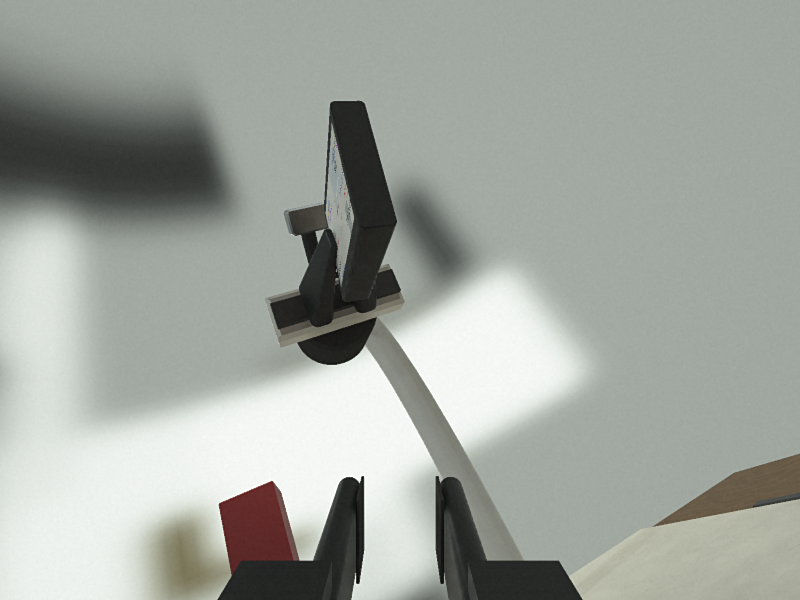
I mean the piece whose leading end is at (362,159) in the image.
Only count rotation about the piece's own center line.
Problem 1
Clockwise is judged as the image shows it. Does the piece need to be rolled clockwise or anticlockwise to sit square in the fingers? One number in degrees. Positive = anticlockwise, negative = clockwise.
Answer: +8.3
